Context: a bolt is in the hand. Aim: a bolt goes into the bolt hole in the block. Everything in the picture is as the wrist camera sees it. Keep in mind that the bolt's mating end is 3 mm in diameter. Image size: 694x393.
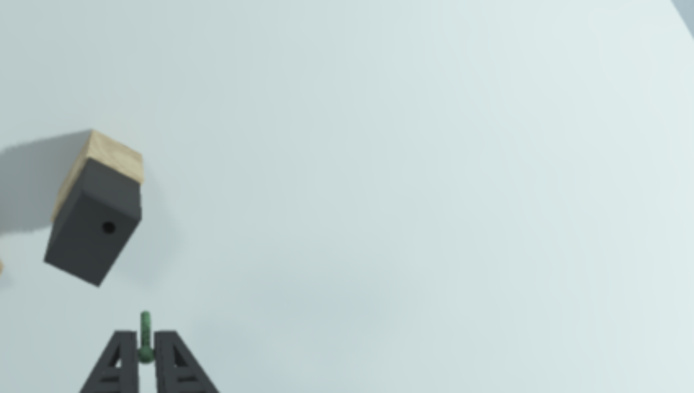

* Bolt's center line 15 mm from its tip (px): (145, 347)
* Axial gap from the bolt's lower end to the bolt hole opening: 2.46 cm
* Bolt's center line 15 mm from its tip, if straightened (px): (147, 344)
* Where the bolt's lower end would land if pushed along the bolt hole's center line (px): (143, 273)
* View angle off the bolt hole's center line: 25 deg
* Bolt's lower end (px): (145, 314)
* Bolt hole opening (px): (108, 227)

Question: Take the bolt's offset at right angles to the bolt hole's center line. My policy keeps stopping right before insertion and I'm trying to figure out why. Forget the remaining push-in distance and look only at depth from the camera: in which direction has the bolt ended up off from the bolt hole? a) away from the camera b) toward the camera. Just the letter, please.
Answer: a

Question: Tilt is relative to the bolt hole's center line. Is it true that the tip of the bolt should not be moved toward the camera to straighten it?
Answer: Yes
